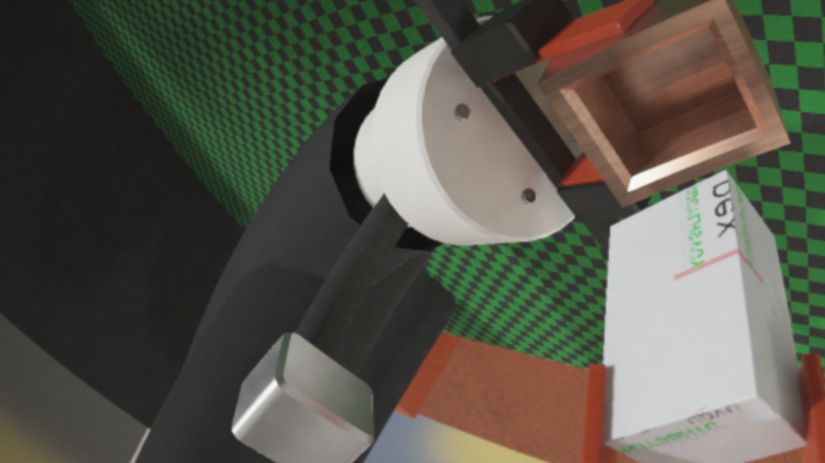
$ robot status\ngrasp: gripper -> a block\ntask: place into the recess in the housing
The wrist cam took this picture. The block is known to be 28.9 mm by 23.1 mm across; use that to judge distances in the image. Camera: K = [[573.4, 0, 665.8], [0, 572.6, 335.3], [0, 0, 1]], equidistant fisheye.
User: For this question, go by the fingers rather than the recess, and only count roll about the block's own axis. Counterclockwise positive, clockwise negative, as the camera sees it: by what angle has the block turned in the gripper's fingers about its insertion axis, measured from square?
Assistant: 28.2°
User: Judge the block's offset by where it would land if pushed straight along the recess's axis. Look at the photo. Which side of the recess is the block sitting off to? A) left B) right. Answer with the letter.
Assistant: B
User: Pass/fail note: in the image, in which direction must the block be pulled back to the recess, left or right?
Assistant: Left
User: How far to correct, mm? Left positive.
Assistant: 6 mm
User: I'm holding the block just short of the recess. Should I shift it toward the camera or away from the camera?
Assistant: I should shift it toward the camera.
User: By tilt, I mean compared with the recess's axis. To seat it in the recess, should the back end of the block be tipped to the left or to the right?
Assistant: left
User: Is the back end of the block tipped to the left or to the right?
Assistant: right
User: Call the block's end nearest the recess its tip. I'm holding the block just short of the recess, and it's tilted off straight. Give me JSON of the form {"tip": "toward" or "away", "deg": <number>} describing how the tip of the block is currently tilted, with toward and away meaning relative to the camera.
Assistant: {"tip": "toward", "deg": 6.3}
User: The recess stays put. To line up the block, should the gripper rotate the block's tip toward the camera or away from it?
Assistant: Rotate the tip 6.3° away from the camera.
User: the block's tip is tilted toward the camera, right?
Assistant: yes
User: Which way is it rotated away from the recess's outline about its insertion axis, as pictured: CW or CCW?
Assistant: CCW
